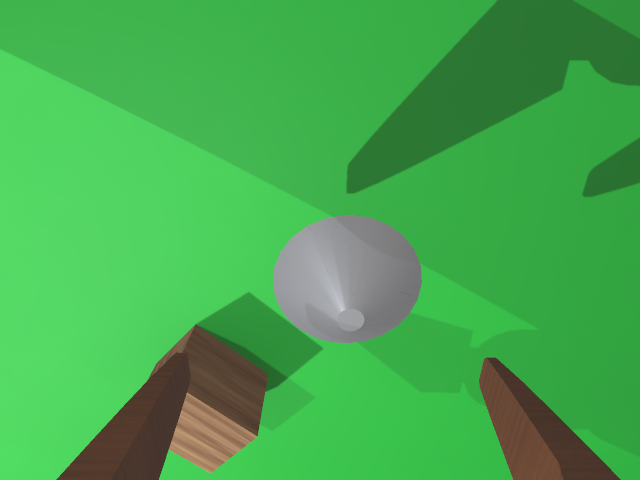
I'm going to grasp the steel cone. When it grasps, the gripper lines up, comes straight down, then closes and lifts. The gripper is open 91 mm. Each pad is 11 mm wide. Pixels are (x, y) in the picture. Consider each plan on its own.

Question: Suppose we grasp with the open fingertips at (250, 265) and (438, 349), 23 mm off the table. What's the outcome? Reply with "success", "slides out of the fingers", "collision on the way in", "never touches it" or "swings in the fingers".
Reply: slides out of the fingers

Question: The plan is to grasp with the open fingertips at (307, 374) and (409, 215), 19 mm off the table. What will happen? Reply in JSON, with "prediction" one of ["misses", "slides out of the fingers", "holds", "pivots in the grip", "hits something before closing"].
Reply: {"prediction": "slides out of the fingers"}
